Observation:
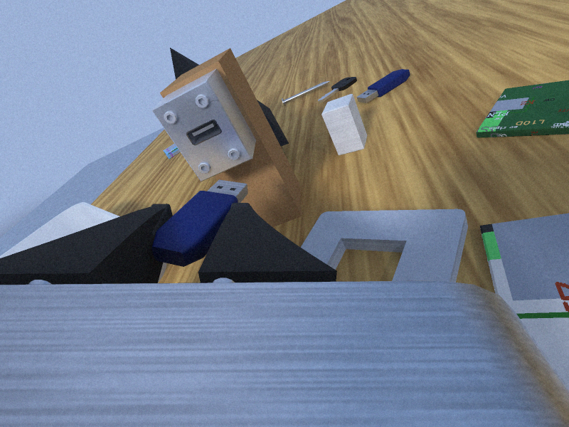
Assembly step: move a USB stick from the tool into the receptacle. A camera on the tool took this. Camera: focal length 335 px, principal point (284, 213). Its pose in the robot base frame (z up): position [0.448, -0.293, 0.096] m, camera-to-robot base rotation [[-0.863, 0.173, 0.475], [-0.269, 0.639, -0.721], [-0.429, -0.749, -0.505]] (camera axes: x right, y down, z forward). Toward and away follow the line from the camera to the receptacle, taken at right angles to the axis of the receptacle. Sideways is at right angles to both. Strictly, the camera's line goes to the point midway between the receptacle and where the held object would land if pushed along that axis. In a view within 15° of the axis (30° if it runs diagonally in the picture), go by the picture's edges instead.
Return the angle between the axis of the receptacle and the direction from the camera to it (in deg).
24°
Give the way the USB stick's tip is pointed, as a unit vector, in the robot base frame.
[0.03, -0.99, -0.14]
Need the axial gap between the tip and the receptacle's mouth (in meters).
0.015 m
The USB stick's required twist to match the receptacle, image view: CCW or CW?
CCW
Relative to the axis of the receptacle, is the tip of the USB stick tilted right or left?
Right
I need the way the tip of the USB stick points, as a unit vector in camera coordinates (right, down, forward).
[0.30, -0.52, 0.80]
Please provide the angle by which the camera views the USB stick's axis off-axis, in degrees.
38°
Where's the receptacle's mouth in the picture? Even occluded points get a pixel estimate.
(203, 132)
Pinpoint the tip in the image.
(233, 186)
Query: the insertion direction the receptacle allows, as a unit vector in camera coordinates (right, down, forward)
[0.00, -0.56, 0.83]
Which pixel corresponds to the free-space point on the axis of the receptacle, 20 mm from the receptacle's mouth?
(192, 153)
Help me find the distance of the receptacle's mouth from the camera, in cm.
14.0 cm
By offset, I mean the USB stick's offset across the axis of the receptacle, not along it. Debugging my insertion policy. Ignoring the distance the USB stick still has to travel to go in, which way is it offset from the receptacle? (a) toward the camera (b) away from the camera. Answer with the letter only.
b
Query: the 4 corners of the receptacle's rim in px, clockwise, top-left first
(186, 133), (214, 119), (221, 131), (194, 144)
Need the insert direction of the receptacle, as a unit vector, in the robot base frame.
[0.30, -0.96, 0.00]
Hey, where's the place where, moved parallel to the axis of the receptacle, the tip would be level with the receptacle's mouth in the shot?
(237, 169)
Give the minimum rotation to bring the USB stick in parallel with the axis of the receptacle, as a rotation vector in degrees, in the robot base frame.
[-8, -2, 15]
